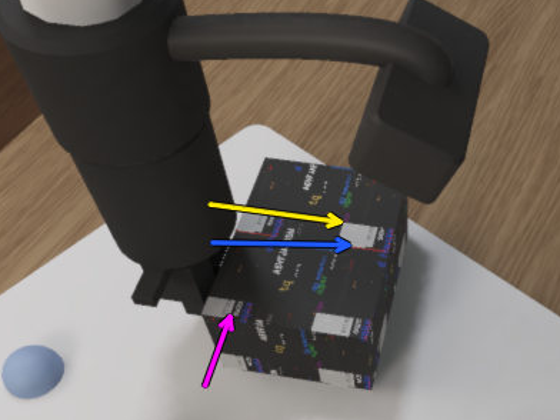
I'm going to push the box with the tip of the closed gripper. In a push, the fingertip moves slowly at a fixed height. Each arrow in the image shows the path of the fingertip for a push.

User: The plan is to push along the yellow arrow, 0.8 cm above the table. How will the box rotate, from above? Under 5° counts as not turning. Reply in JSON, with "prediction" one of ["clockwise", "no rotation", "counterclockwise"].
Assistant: {"prediction": "clockwise"}

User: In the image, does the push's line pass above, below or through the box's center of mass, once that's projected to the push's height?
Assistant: Above it

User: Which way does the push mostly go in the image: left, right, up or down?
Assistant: right

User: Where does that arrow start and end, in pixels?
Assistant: From (210, 204) to (340, 221)
